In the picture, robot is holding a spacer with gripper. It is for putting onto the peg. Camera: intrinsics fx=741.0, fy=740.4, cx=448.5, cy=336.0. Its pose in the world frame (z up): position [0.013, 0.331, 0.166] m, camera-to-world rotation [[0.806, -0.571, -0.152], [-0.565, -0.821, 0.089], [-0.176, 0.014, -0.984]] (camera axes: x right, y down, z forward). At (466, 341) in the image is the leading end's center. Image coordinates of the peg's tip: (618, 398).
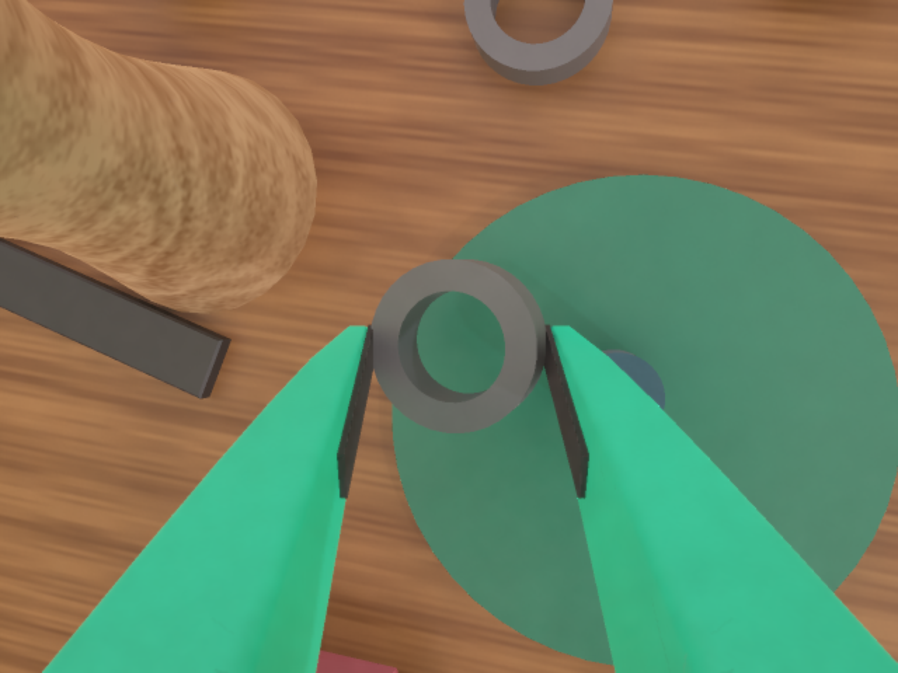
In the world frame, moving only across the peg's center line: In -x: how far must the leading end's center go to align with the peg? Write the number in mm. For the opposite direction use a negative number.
-17.0
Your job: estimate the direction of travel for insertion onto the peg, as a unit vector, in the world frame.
[0.00, 0.00, -1.00]
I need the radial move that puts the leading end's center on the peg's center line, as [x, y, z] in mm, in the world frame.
[17.0, -25.1, 0.0]
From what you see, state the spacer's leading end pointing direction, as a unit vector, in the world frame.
[0.16, -0.01, -0.99]
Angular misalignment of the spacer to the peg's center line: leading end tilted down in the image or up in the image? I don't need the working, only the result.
Up
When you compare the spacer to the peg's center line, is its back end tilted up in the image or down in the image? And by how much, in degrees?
Down, 5 degrees
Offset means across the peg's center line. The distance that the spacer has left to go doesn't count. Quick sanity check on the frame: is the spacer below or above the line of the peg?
Above
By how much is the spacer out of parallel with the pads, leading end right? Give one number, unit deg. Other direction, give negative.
18
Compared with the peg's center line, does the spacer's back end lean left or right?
Left
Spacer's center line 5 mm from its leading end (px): (458, 344)
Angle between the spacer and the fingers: 26 degrees
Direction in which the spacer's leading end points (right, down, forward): [0.30, -0.10, 0.95]
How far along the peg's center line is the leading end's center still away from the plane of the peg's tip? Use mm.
Hard to tell from nearly end-on: about 2 to 18 mm. A side view would help.
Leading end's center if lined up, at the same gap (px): (619, 400)
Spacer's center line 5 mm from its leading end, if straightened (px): (462, 342)
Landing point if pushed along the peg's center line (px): (470, 340)
